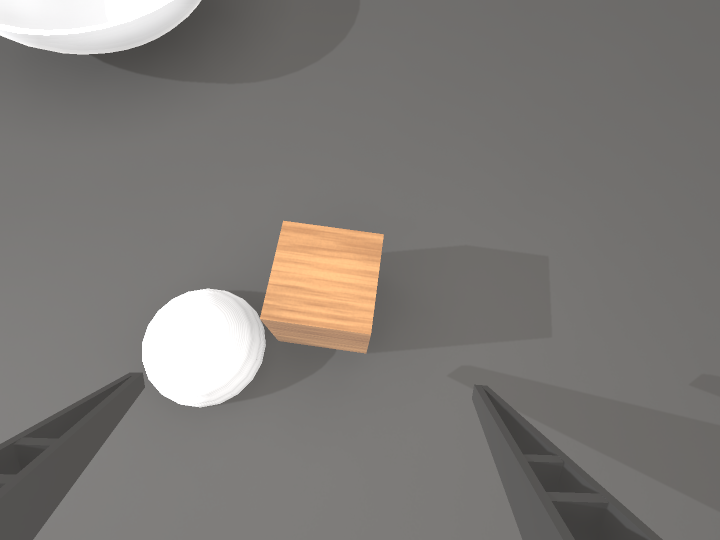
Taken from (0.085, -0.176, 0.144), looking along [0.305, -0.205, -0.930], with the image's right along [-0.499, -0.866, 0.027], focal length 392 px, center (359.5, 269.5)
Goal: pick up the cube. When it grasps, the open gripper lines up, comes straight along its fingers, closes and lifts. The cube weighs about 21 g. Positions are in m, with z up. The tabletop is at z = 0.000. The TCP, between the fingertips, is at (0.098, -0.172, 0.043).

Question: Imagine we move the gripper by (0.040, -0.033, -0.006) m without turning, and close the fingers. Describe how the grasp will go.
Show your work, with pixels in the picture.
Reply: Open fingertips: (214, 211) and (477, 222)
Their height above the table: 0.037 m
Way in: clear.
Between the pads: nothing. They close 0.005 m to the side of it.
Answer: The fingers miss it, and close on air.

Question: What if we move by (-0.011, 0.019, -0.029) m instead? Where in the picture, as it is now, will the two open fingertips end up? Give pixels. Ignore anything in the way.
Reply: (141, 457) and (415, 466)

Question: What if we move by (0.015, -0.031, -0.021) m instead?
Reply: (252, 295) and (501, 305)
